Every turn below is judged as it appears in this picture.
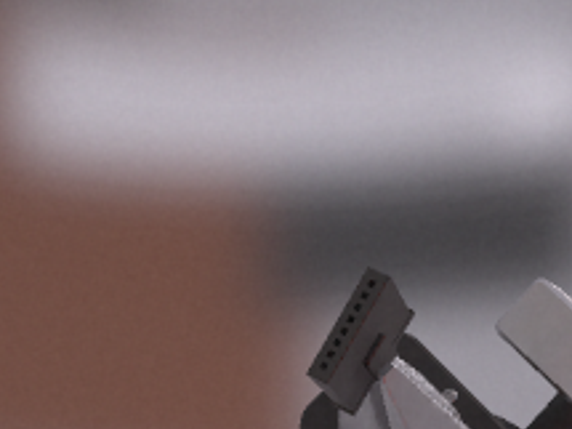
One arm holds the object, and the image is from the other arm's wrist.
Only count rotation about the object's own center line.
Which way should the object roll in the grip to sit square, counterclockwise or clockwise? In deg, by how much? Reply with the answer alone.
Clockwise, 17 degrees
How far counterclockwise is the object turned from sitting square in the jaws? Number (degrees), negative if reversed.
17
